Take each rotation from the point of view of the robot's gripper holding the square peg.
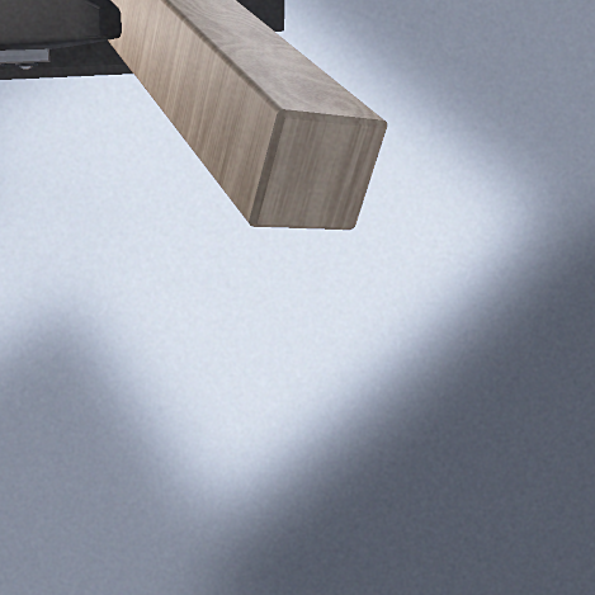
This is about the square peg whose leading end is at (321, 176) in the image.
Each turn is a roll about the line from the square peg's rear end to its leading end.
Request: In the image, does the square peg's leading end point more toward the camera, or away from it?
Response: Toward
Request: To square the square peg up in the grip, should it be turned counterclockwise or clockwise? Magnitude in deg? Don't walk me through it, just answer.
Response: Clockwise, 9 deg
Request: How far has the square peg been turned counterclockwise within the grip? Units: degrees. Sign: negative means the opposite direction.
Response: 9
